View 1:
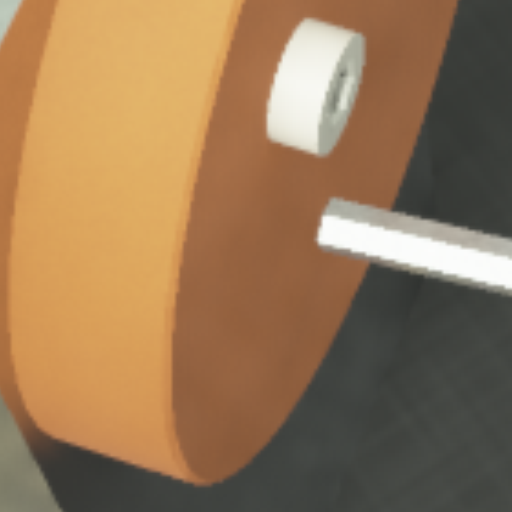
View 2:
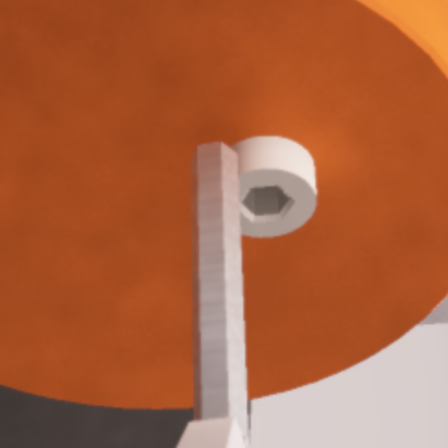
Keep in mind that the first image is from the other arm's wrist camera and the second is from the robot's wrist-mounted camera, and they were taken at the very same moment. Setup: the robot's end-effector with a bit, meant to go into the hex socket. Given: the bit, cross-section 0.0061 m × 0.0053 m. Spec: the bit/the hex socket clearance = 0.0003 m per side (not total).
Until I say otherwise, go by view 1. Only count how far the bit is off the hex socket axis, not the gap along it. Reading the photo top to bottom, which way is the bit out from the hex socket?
Toward the bottom
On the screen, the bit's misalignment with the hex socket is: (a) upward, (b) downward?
(b) downward
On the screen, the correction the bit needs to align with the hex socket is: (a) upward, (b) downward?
(a) upward
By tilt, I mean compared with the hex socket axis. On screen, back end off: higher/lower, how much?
Higher, 4°
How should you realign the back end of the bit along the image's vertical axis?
Tilt it down
